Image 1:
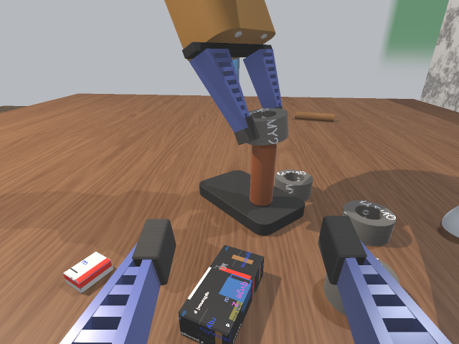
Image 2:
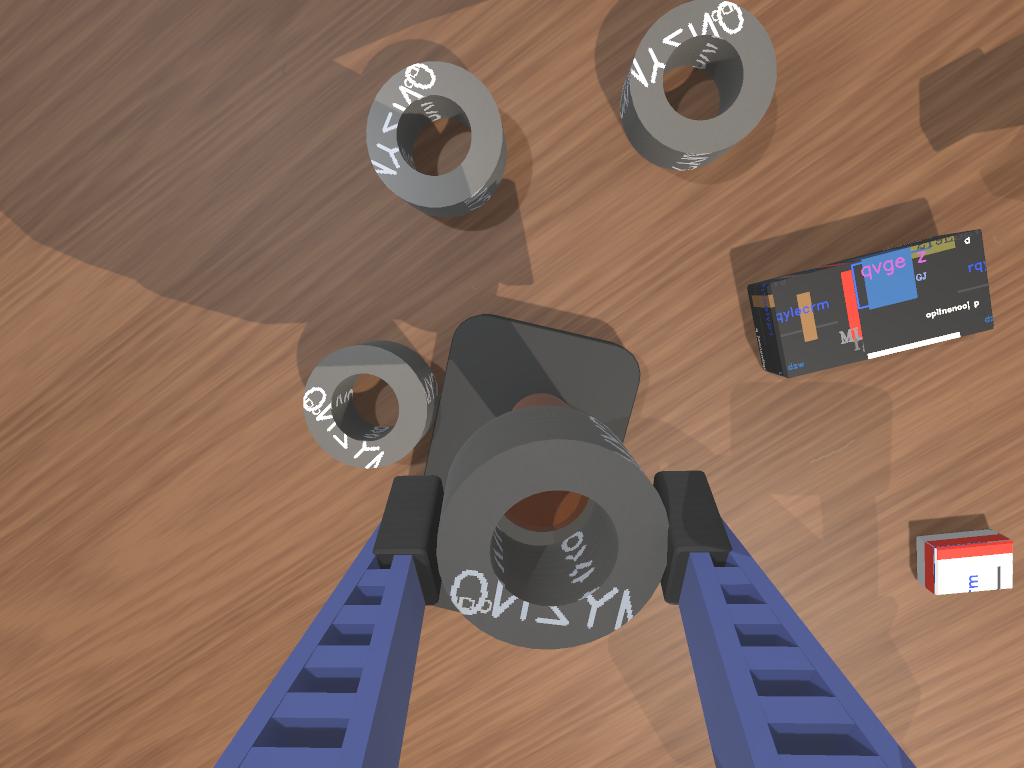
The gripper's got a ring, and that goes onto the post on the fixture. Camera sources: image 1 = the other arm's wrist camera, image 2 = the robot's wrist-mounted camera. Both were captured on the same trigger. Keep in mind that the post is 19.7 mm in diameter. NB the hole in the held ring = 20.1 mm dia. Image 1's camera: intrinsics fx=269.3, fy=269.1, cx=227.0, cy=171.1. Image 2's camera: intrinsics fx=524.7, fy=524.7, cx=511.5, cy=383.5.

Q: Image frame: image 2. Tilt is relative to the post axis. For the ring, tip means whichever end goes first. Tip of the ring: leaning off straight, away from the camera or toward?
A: Toward
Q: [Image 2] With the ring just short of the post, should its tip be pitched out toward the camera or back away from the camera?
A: Back away from the camera
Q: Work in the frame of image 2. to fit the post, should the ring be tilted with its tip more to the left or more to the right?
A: right
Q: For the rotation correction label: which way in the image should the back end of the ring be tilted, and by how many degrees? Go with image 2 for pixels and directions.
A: Left, 6.3°
